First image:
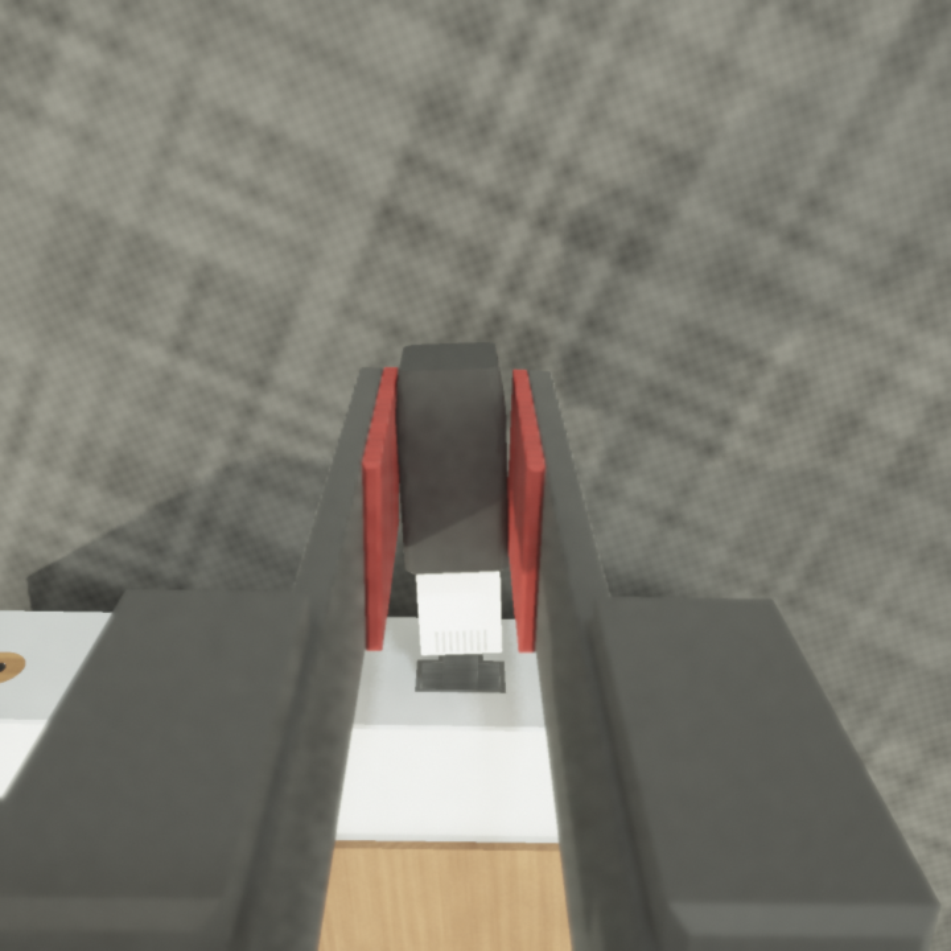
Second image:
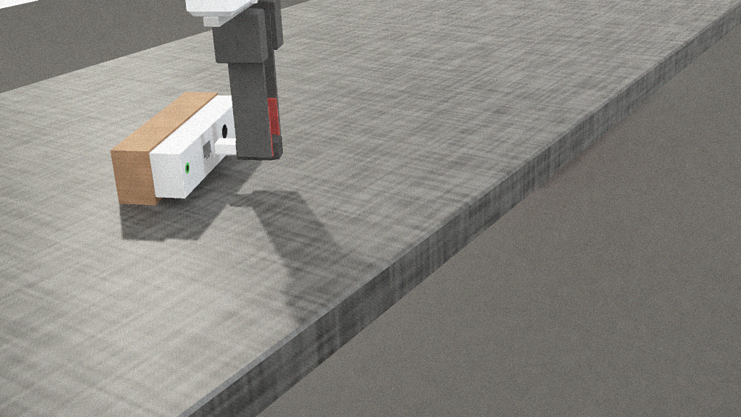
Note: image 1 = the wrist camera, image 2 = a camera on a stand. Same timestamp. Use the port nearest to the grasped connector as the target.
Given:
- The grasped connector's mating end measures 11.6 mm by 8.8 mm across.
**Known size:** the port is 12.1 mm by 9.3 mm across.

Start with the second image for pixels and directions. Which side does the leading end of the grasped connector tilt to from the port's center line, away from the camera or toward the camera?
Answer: toward
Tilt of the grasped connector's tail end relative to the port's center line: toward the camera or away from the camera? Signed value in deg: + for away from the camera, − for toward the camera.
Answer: 3.4
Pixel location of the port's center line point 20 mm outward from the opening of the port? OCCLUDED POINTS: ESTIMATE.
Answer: [235, 149]
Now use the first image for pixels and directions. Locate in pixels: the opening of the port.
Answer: [460, 676]
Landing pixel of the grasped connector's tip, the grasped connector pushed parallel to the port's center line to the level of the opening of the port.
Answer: [460, 685]
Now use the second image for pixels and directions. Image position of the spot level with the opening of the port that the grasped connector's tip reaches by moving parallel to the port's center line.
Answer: [206, 145]
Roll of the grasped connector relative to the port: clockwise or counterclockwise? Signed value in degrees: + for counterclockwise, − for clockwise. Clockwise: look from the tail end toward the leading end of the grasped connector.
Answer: 0.3
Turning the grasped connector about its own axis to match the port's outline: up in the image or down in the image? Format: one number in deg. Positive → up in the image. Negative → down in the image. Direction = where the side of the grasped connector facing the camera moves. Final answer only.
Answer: 0.3
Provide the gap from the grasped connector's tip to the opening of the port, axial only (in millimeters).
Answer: 8 mm
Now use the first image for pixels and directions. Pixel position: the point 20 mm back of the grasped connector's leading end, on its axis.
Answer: [456, 519]
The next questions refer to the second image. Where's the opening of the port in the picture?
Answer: [207, 148]
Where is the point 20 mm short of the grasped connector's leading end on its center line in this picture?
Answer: [245, 146]
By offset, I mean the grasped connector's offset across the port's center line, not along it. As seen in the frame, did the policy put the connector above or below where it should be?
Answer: Above
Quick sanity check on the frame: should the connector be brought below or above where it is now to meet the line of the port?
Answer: Below
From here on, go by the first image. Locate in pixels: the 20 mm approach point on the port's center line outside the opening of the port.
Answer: [463, 560]
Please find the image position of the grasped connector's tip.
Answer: [461, 642]
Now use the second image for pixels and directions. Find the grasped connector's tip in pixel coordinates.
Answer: [217, 145]
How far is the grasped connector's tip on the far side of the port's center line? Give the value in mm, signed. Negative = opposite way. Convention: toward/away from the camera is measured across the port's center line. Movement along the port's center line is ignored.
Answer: -1
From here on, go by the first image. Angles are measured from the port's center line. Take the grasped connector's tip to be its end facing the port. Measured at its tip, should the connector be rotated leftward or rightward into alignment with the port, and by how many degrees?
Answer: Leftward, 3.3°
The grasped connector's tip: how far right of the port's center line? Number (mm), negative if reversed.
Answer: 0
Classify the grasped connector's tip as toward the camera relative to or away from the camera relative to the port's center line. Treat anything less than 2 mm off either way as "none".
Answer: toward
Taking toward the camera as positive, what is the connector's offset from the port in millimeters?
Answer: 2 mm
